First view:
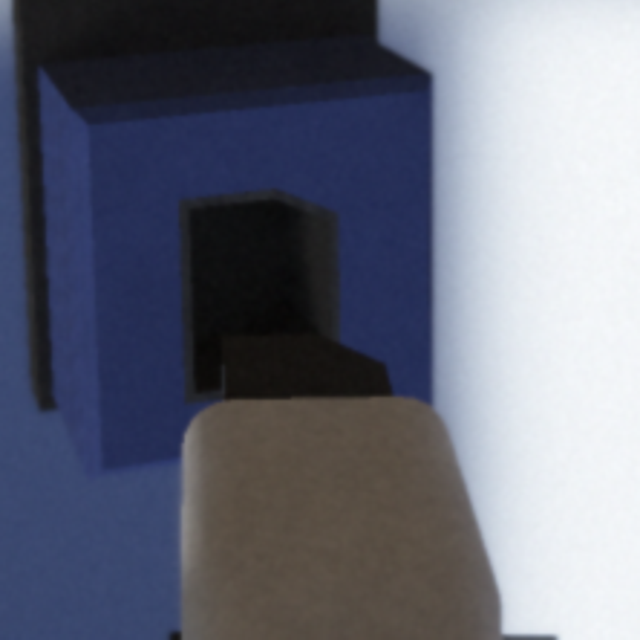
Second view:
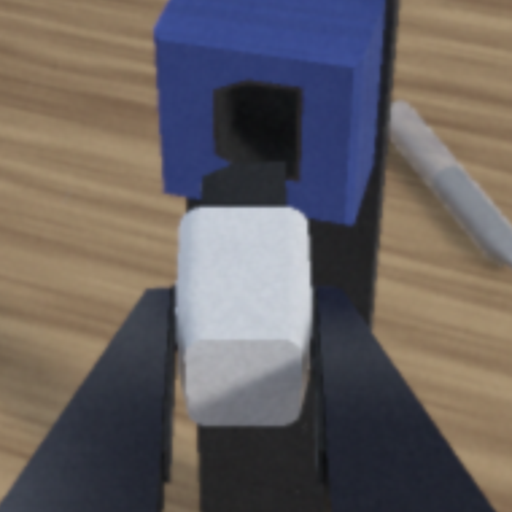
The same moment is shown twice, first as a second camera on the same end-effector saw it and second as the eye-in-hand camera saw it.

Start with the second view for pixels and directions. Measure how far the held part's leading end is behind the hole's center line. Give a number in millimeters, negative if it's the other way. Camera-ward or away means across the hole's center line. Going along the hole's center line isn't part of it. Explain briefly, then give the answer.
The second view: tip at (243, 205), hole at (257, 129)
The first view: tip at (304, 433), hole at (261, 292)
Let g be the gap along the axis, d the offset away from the second view's camera, and s the offset to the right in the second view
s ≈ 2.1 mm
In the second view it looks 9.1 mm out along the axis: 0.64 g + 0.76 d - 0.01 s = 9.1
In the first view it looks 8.1 mm out along the axis: 0.47 g - 0.52 d - 0.71 s = 8.1
Solving: g = 17.4 mm, d = -2.7 mm
Final answer: -2.7

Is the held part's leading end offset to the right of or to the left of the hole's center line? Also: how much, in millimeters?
right, 2.1 mm

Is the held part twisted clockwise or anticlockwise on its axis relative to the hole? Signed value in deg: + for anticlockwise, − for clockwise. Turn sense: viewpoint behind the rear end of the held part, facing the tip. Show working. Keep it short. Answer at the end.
Across its tip, its midline runs from (202, 205) to (284, 205)
Matched to the hole, that would run from (202, 205) to (284, 205)
So it's rolled about 0°
Final answer: 0

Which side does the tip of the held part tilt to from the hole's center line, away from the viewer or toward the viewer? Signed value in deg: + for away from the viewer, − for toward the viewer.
7

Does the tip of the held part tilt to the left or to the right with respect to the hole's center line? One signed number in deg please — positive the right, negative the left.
-14
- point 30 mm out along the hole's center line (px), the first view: (432, 500)
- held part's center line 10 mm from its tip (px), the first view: (317, 528)
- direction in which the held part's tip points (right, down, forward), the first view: [0.01, -0.21, 0.98]
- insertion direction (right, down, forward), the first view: [-0.25, -0.16, 0.95]
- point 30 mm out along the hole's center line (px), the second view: (191, 282)
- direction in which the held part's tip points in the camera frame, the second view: [0.04, -0.69, 0.72]
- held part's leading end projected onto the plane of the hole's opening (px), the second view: (278, 120)
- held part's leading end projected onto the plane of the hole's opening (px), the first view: (224, 323)

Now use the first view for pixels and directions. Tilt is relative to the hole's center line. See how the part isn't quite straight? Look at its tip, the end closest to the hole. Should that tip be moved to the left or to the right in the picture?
Left

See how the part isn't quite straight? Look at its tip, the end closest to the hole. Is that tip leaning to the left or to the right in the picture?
Right
